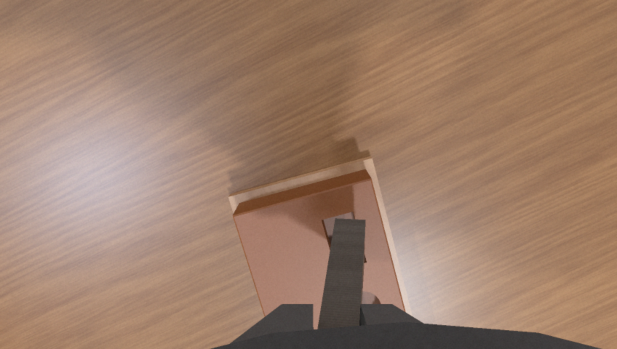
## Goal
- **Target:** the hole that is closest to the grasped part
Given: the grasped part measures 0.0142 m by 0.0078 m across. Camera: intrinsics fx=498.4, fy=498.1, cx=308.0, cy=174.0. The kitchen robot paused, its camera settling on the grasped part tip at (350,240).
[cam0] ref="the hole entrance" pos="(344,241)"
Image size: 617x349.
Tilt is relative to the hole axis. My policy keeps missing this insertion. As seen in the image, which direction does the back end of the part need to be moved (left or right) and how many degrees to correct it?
Right, 11 degrees
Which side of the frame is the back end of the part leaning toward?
Left
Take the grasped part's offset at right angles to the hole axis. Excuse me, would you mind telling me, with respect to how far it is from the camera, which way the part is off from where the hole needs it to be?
Too near the camera
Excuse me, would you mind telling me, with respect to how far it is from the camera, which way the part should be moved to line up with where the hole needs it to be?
Farther from the camera
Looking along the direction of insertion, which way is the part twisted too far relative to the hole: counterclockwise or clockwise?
clockwise
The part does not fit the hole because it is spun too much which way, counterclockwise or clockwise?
clockwise
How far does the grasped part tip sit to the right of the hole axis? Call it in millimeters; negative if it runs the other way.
1.6
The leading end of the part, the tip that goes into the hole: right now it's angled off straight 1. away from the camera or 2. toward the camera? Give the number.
2
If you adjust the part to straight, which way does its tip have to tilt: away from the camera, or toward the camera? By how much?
Away from the camera, 14 degrees
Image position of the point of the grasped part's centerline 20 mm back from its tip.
(344,291)
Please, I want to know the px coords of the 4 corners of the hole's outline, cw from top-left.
(321,220), (353,211), (366,262), (335,270)
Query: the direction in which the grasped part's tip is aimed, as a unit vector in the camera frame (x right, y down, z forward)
[0.13, -0.46, 0.88]
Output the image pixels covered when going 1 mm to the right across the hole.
3.5
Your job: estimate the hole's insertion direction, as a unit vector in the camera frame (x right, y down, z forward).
[0.00, -0.19, 0.98]
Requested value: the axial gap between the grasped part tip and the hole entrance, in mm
9.4
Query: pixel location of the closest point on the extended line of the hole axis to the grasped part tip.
(346,253)
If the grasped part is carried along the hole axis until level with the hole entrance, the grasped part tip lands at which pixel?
(347,230)
